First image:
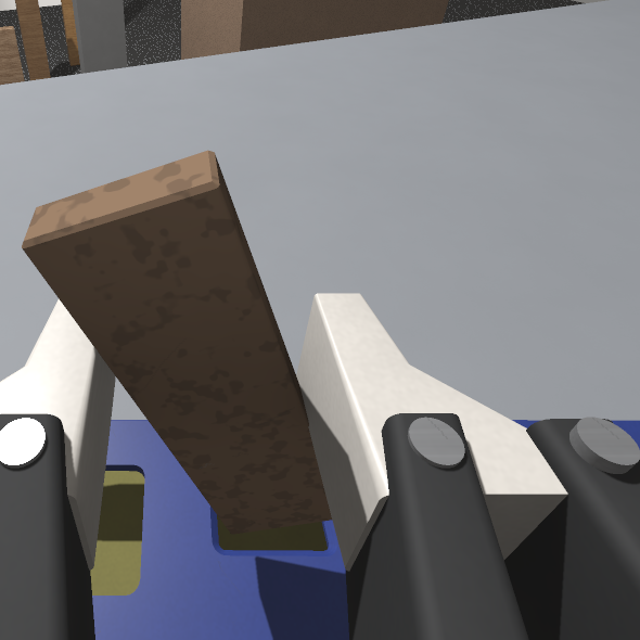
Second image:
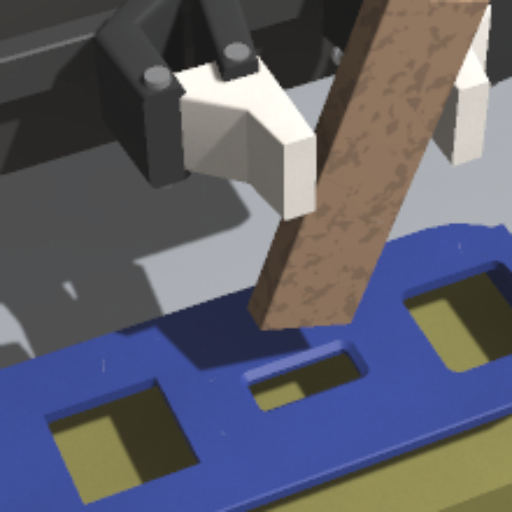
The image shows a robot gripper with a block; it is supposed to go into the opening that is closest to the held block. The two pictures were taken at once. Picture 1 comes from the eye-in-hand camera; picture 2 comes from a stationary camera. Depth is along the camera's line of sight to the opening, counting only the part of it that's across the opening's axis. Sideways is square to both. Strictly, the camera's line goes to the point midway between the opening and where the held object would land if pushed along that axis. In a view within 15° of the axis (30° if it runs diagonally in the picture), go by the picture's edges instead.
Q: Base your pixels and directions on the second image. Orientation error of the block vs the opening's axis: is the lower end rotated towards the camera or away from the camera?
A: Towards
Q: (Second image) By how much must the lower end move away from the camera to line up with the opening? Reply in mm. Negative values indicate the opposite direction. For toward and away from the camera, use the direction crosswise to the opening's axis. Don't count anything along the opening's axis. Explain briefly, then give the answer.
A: The second image: lower end at (298,317), opening at (304,374)
The first image: lower end at (283,507), opening at (271,524)
Let g be the gap along the axis, d the offset away from the second image's camera, and s the offset to the right in the second image
s ≈ -1.2 mm
In the second image it looks 11.1 mm out along the axis: 0.65 g + 0.76 d = 11.1
In the first image it looks 3.3 mm out along the axis: 0.4 g - 0.92 d + 0.02 s = 3.3
Solving: g = 14.1 mm, d = 2.5 mm
=> -2.5
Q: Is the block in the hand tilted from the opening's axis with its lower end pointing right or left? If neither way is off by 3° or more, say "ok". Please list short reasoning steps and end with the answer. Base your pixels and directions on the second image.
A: Lower end at (298,317)
50 mm back along its center line: (385,103)
If it were straight, that would be at (298,119)
The difference has a component of 87.8 px right
At about 5.79 px/mm, that's 87.8 / 5.79 = 15.2 mm
Its tail end leans asin(15.2 / 50) = 18° that way, so its lower end points left
=> Left
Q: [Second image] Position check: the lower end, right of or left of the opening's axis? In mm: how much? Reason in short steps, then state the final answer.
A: Lower end at (298,317), opening at (304,374)
Gap along the axis ≈ 14.1 mm
Pushed straight in, it lands at (298,365)
Its miss has a component of 6.0 px left
Scale that way ≈ 5.04 px/mm
Offset = 6.0 / 5.04 = 1.2 mm
=> 1.2 mm left
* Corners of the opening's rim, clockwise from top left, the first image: (216,502), (321,503), (331,548), (219,547)
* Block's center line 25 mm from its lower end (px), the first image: (246,439)
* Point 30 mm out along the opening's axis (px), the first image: (291,446)
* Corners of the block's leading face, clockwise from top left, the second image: (248,310), (334,304), (347,324), (261,330)
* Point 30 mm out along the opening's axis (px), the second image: (305,269)
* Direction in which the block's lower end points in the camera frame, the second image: [-0.29, 0.75, 0.60]
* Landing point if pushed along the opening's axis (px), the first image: (274,539)
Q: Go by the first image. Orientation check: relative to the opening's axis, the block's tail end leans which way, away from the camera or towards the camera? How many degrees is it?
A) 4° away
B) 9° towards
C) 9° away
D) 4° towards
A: B
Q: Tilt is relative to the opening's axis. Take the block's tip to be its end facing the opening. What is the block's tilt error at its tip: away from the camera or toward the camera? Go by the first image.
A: The tip is off by 9° away from the camera.
